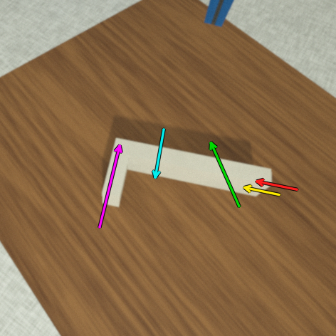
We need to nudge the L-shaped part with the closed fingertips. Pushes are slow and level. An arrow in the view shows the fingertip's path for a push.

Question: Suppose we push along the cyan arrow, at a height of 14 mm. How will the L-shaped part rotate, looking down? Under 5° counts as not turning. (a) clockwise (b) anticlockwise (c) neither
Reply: b
